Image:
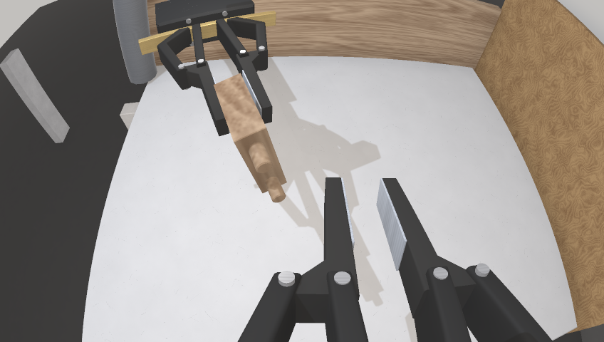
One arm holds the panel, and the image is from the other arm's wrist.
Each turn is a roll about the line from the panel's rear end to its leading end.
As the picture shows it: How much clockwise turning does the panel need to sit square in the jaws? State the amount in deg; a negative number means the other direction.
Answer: 13
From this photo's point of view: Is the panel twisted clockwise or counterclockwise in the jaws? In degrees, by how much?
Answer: 13 degrees counterclockwise
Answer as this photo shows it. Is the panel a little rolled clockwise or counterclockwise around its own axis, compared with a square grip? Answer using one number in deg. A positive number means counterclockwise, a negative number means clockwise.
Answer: 13
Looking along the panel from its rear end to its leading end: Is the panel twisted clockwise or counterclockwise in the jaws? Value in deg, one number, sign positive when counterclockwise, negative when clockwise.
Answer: -13
